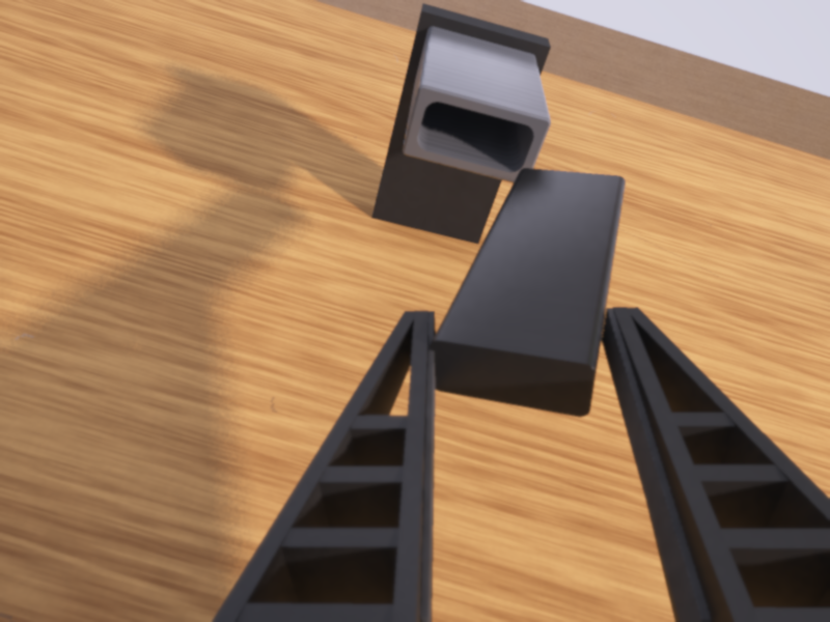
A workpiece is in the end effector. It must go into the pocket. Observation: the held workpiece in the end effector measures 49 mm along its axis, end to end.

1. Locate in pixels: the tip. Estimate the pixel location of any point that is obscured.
[569, 191]

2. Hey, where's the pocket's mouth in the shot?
[475, 138]

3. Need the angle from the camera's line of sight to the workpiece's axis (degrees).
23

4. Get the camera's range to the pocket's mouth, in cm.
11.5 cm

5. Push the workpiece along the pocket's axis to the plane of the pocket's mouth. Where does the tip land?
[563, 166]

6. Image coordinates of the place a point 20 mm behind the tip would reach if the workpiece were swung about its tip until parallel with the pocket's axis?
[587, 263]

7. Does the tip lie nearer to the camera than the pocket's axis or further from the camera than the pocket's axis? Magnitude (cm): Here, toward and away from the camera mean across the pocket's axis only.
0.78 cm further

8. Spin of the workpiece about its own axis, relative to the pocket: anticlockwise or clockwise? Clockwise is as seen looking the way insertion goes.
anticlockwise

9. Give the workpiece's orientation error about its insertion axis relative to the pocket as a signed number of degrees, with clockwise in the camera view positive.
-17°

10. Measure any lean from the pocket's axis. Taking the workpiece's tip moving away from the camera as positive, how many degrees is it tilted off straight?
8°

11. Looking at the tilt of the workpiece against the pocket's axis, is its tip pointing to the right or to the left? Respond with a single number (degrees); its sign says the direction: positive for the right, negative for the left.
13

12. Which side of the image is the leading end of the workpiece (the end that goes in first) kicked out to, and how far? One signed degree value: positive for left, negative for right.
-13°

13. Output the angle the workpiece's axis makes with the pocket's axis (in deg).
15
